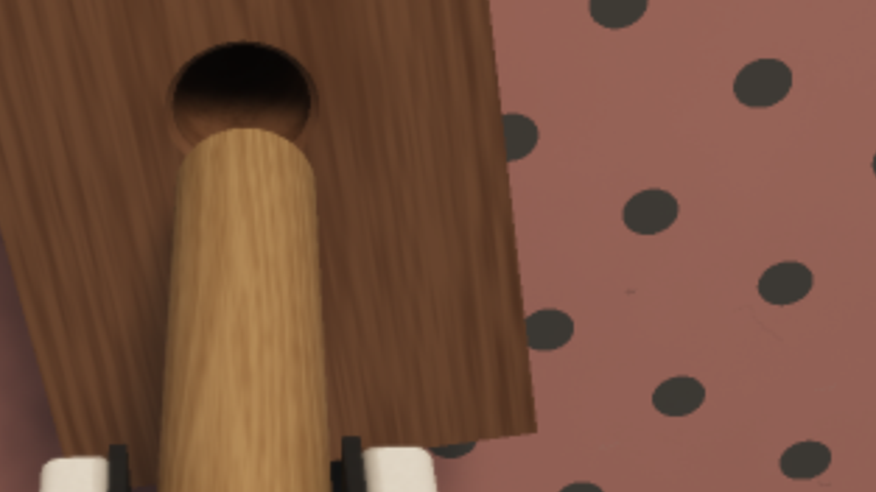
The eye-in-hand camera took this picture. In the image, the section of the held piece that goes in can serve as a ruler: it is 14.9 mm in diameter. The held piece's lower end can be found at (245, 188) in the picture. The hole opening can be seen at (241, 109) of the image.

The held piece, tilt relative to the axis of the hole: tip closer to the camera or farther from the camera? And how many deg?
farther, 1°
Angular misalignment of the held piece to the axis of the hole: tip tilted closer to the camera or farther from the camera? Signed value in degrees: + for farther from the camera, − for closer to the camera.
1
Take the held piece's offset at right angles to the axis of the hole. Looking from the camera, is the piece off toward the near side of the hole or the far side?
Far side
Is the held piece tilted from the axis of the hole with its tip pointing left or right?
right
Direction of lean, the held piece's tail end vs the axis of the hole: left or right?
left
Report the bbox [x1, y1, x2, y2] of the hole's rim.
[172, 48, 310, 168]
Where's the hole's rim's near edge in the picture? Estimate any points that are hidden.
(237, 48)
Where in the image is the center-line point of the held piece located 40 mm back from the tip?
(244, 420)
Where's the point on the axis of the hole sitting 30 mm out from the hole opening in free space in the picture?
(251, 263)
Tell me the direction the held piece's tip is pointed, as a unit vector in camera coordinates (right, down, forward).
[0.08, -0.53, 0.84]
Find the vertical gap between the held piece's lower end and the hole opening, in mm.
11.0 mm
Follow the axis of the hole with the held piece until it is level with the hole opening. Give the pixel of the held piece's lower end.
(242, 136)
